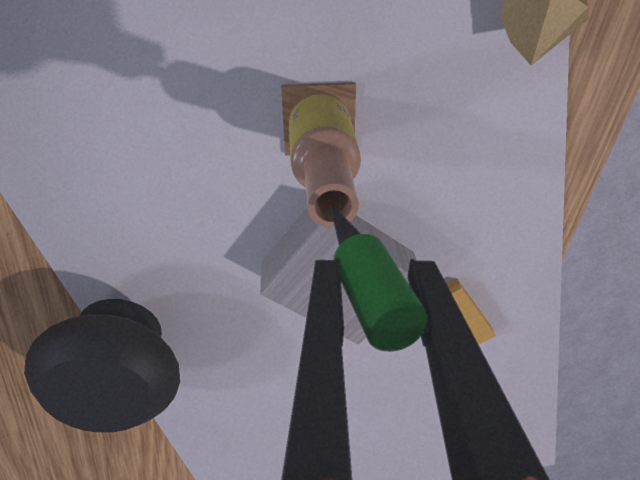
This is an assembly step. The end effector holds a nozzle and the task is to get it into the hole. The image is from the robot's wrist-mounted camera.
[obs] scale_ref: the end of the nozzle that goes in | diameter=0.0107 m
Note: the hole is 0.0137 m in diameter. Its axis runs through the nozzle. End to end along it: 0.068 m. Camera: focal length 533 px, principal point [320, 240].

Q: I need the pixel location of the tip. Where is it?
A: [333, 209]

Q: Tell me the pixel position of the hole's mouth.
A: [333, 206]

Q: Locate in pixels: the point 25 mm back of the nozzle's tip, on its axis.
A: [352, 244]

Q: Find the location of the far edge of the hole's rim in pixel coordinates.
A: [335, 221]

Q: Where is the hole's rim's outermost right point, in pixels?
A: [351, 203]

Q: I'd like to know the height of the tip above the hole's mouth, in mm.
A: 2.2

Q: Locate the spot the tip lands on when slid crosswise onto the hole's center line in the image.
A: [333, 209]

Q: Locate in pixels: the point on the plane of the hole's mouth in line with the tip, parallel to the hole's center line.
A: [333, 206]

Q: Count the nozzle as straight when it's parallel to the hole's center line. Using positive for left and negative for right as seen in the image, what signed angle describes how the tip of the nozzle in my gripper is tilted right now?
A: 10°

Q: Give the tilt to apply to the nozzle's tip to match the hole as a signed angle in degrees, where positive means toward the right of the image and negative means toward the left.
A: +10°

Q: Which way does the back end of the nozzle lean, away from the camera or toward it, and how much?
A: Toward the camera, 2 degrees.

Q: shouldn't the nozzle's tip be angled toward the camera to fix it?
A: yes
